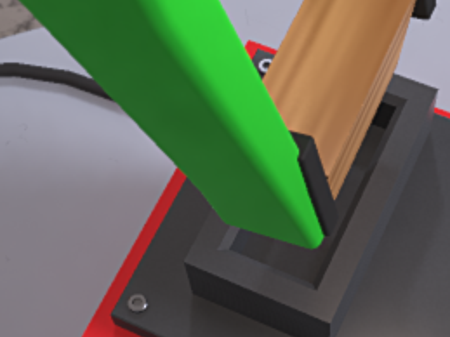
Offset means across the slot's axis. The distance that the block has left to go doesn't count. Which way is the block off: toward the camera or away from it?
Away from the camera, 1 mm.

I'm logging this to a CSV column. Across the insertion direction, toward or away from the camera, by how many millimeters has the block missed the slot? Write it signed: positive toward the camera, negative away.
-1

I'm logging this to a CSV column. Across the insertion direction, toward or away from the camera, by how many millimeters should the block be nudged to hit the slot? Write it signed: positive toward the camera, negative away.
1

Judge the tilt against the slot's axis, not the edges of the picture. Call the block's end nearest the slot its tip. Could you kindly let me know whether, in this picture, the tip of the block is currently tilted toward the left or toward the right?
The tip is tilted toward the left.

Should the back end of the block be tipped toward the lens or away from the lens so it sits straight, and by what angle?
Away from the lens, 2°

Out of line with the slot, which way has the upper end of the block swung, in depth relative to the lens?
Toward the lens
